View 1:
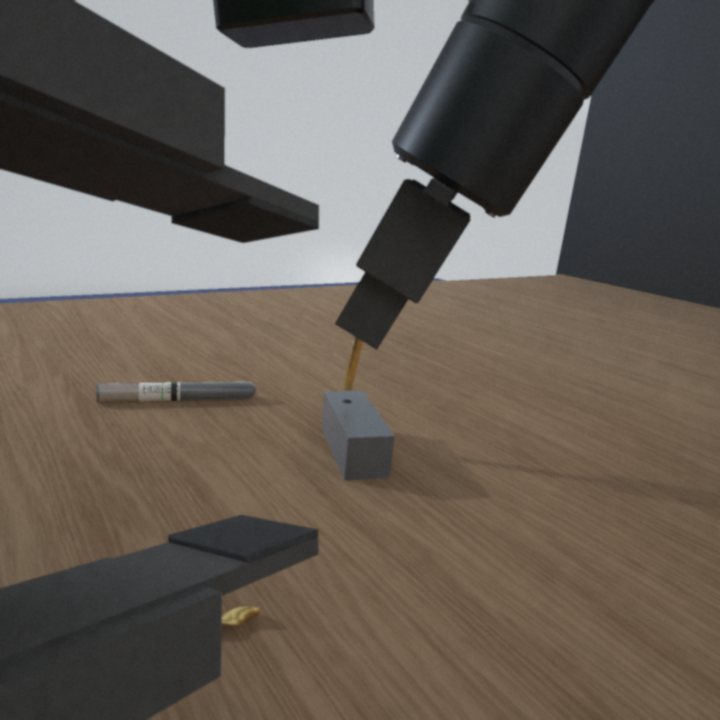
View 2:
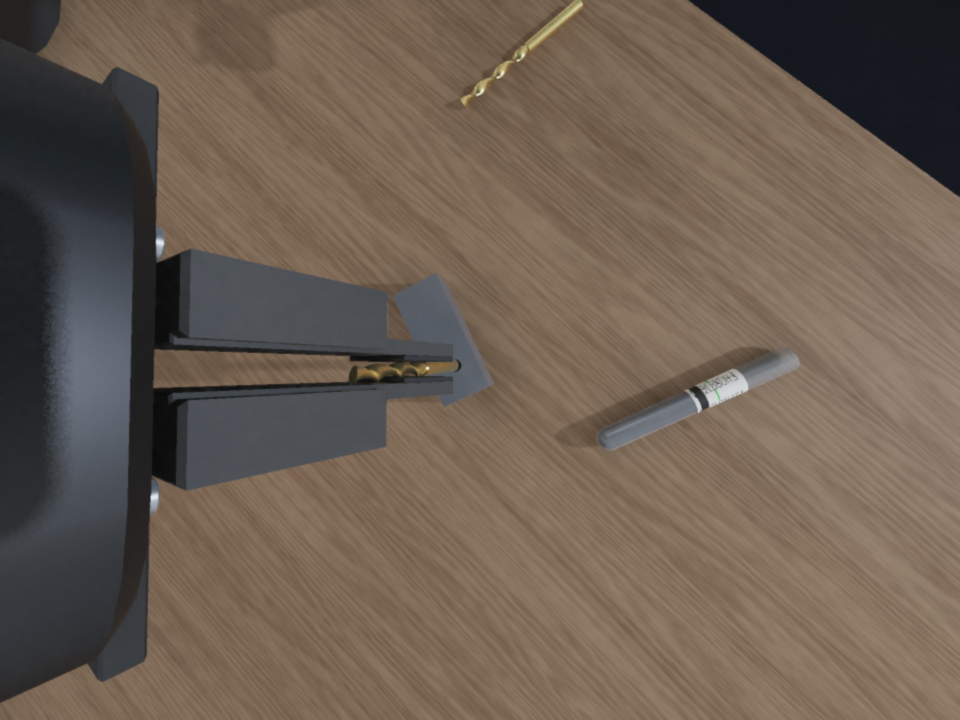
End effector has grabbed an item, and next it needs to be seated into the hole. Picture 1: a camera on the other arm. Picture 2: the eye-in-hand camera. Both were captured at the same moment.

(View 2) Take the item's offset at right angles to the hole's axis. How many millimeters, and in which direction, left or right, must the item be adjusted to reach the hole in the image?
0.7 mm, left
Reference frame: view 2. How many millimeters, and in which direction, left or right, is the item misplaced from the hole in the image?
0.7 mm, right
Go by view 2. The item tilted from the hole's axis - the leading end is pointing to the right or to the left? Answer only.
right
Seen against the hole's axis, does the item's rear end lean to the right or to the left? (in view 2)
left
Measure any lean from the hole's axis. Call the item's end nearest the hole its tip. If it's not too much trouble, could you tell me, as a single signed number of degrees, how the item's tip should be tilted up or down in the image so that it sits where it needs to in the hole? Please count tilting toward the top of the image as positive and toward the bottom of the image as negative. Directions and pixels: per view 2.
-2°
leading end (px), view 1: (347, 389)
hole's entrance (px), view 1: (347, 401)
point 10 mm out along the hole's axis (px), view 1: (348, 383)
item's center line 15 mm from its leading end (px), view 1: (353, 361)
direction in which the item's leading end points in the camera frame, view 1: [-0.22, 0.93, 0.30]
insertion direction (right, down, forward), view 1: [-0.08, 0.94, 0.32]
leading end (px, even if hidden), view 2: (453, 365)
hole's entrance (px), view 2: (455, 365)
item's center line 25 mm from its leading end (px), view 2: (429, 367)
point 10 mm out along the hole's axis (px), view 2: (450, 365)
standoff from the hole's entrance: 6.7 mm
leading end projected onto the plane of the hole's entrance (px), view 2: (456, 365)
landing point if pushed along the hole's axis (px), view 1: (346, 401)
